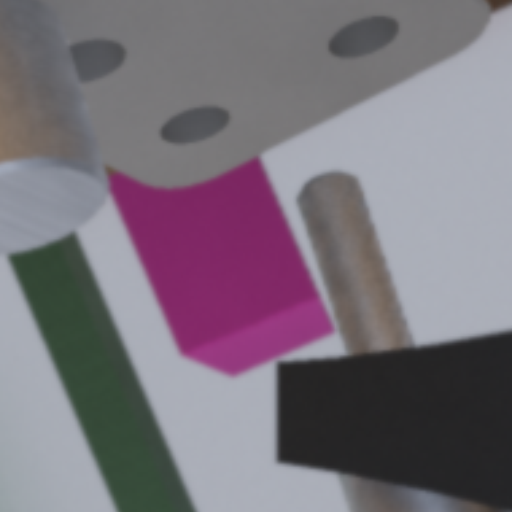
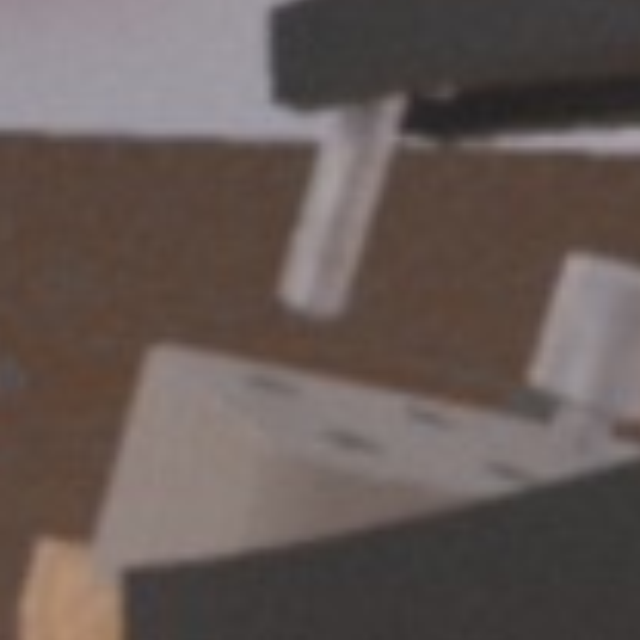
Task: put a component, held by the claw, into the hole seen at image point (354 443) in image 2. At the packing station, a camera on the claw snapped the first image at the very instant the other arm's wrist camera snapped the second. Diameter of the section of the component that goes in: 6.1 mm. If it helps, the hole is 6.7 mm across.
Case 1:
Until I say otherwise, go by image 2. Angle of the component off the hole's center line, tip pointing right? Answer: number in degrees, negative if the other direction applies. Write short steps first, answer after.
Tip at [307, 312]
20 mm back along its center line: [369, 106]
If it were straight, that would be at [369, 106]
The difference has a component of 0.0 px left
At about 10.95 px/mm, that's 0.0 / 10.95 = 0.0 mm
Its tail end leans asin(0.0 / 20) = 0° that way
So: 0
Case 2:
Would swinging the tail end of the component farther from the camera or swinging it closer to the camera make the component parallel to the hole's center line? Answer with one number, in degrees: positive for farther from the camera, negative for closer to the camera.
0
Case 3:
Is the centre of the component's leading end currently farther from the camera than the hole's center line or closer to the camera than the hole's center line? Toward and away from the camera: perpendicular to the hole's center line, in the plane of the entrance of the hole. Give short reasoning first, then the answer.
Image 2: tip at [307, 312], hole at [354, 443]
Image 1: tip at [325, 183], hole at [363, 37]
Let g be the gap along the axis, d the offset away from image 2's camera, and s the offset to the right in image 2
s ≈ -7.7 mm
In image 2 it looks 10.4 mm out along the axis: 0.98 g + 0.19 d = 10.4
In image 1 it looks -7.8 mm across the axis (right is positive): -0.98 d + 0.22 s = -7.8
Solving: g = 9.4 mm, d = 6.2 mm
So: Farther
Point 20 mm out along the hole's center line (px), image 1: [432, 233]
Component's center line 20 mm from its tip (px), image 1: [390, 380]
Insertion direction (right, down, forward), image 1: [-0.30, -0.90, 0.30]
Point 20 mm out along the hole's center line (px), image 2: [418, 237]
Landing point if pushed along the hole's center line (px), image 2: [279, 406]
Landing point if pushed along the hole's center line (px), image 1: [296, 95]
